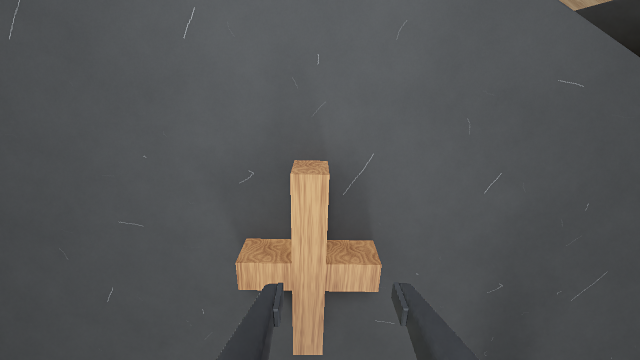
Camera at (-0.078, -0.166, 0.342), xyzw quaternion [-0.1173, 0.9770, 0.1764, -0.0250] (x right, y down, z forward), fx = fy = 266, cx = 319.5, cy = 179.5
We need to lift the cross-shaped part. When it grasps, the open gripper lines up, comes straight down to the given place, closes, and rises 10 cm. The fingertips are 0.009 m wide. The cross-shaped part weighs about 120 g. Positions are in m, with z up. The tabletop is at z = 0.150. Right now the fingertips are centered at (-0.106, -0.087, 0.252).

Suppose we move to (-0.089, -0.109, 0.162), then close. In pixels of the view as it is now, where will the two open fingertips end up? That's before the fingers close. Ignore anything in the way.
(281, 166) and (346, 166)

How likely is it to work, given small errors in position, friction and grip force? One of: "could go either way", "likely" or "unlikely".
likely

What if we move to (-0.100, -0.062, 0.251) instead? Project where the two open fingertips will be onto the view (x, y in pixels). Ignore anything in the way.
(260, 326) and (360, 326)

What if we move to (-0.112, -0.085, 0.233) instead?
(300, 267) and (392, 266)
